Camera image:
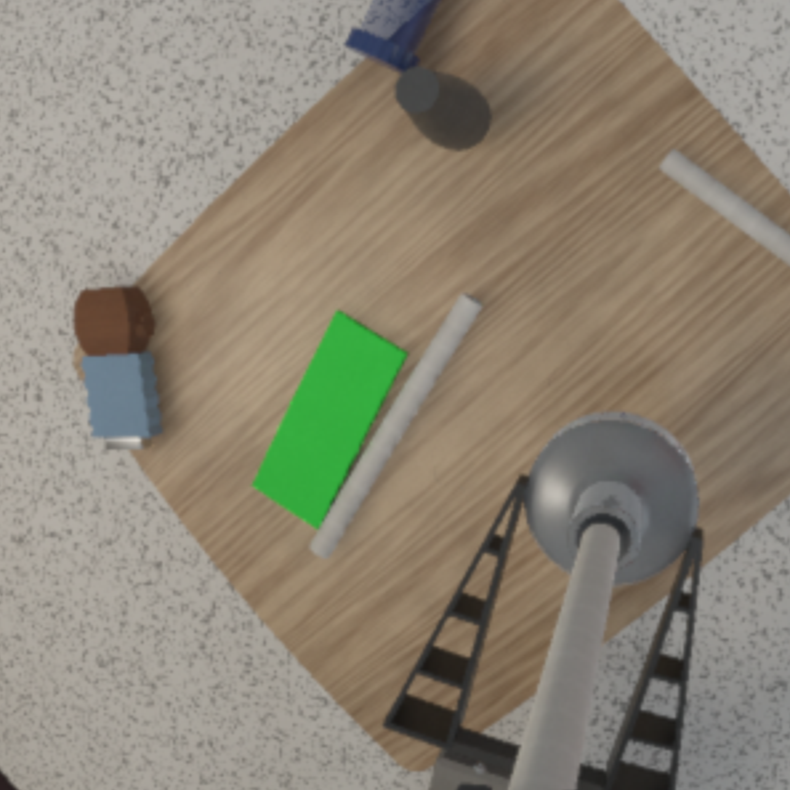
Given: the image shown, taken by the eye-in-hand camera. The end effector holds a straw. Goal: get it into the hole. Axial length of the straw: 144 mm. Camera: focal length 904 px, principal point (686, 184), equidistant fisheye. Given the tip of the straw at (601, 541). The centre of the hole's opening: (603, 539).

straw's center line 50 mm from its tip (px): (582, 620)
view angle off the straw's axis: 23 degrees
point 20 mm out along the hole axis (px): (598, 560)
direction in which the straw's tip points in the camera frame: [0.00, 0.00, 1.00]
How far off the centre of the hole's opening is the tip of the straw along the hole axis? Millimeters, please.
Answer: Hard to tell at this size: roughly 0 to 21 mm. A closer look would settle it.
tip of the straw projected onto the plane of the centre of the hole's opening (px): (603, 532)
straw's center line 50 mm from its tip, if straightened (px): (587, 602)
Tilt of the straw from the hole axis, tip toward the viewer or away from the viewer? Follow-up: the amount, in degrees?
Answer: toward, 6 degrees
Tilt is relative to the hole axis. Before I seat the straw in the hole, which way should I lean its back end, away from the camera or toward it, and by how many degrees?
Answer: Toward the camera, by 6 degrees.
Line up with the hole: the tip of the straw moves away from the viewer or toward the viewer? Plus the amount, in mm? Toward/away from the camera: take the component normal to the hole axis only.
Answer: away, 2.0 mm
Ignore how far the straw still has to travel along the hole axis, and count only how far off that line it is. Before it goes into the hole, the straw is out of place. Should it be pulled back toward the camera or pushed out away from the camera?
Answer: Pushed out
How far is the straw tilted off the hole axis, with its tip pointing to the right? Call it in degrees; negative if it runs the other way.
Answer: 0
